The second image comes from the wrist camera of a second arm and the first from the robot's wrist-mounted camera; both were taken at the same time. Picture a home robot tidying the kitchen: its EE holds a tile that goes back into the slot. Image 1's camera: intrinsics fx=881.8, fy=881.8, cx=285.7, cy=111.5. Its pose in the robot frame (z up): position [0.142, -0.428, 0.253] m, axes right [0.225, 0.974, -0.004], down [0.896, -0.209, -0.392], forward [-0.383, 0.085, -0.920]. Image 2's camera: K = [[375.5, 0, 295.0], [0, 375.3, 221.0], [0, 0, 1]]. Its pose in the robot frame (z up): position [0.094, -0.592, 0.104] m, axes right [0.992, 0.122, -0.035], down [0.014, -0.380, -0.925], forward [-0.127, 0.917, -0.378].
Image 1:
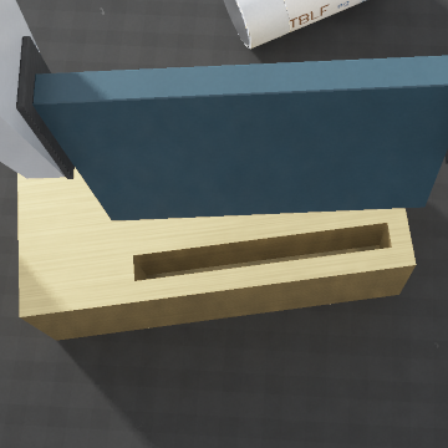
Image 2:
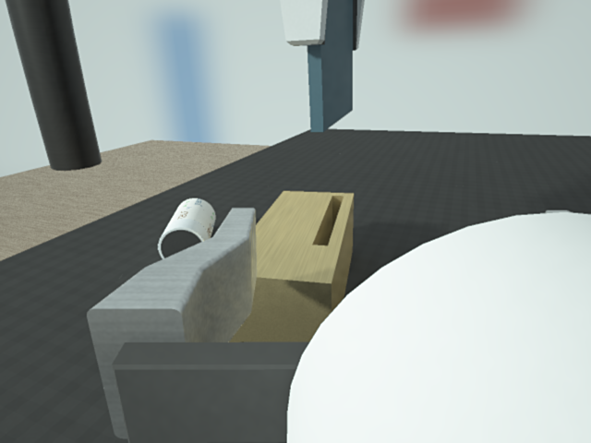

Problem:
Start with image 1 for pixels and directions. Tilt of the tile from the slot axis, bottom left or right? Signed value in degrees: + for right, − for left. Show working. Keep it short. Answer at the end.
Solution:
Bottom at (267,202)
50 mm back along its center line: (254,97)
If it were straight, that would be at (260,103)
The difference has a component of 6.1 px left
At about 6.69 px/mm, that's 6.1 / 6.69 = 0.9 mm
Its upper end leans asin(0.9 / 50) = 1° that way, so its bottom points right
Answer: 1
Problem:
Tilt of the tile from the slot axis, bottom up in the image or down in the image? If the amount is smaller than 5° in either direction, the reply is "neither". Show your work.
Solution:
Bottom at (267,202)
50 mm back along its center line: (254,97)
If it were straight, that would be at (260,103)
The difference has a component of 5.7 px up in the image
At about 6.13 px/mm, that's 5.7 / 6.13 = 0.9 mm
Its upper end leans asin(0.9 / 50) = 1° that way, so its bottom points down in the image
Answer: neither
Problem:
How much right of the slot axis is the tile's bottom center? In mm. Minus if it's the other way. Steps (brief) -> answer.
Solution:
Bottom at (267,202), slot at (262,251)
Gap along the axis ≈ 45.4 mm
Pushed straight in, it lands at (272,257)
Its miss has a component of 9.6 px right
Scale that way ≈ 4.02 px/mm
Offset = 9.6 / 4.02 = 2.4 mm
Answer: 2.4
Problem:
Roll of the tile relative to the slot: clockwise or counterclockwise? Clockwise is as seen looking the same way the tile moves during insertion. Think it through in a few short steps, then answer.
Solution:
Across its bottom, its midline runs from (112,209) to (423,196)
Matched to the slot, that would run from (112,223) to (421,182)
So it's rolled about 5° clockwise
Answer: Clockwise
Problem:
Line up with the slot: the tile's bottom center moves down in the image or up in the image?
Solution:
Up
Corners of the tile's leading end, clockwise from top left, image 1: (113,198), (422,184), (424,207), (112,221)
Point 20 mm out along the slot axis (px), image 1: (260,229)
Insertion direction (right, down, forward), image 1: [0.00, 0.39, 0.92]
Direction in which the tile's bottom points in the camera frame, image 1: [0.02, 0.41, 0.91]
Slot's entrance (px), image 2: (330,216)
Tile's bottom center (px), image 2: (335,119)
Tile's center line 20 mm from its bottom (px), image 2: (334,71)
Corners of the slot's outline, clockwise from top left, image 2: (332,195), (343,195), (327,245), (312,244)
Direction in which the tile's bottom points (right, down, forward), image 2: [0.06, 0.92, 0.39]
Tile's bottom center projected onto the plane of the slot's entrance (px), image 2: (334,215)
